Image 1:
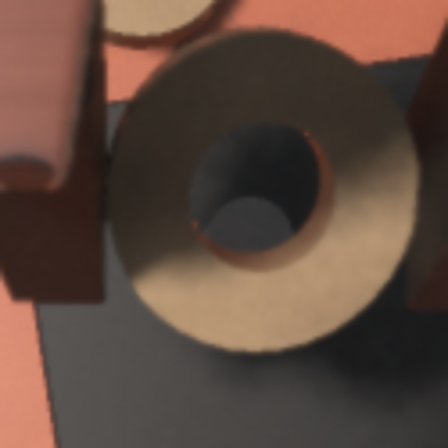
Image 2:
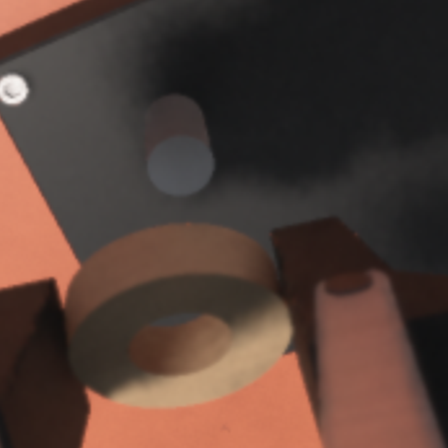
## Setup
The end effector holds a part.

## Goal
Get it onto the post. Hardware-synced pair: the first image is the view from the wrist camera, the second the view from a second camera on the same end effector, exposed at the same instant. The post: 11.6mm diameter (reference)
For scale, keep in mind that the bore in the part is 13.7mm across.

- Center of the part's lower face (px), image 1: x=252, y=184
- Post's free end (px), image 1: x=249, y=242
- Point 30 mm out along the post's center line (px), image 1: x=279, y=209
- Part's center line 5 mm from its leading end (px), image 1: x=258, y=192
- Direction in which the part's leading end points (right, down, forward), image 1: [-0.04, -0.43, 0.90]
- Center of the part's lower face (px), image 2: x=171, y=295
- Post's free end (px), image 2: x=180, y=166
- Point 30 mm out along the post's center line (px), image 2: x=195, y=254
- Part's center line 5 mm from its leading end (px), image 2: x=176, y=325
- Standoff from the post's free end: 40.6 mm
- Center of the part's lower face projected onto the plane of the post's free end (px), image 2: x=156, y=167
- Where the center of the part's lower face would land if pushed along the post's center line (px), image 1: x=218, y=235

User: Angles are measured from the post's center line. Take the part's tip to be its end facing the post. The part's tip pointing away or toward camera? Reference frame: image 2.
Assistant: toward

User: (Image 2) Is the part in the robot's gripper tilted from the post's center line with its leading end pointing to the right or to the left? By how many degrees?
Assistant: Left, 3 degrees

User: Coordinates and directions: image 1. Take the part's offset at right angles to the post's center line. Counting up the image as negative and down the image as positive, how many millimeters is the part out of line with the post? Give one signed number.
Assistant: -0.9 mm

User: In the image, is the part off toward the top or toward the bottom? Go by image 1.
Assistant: Top
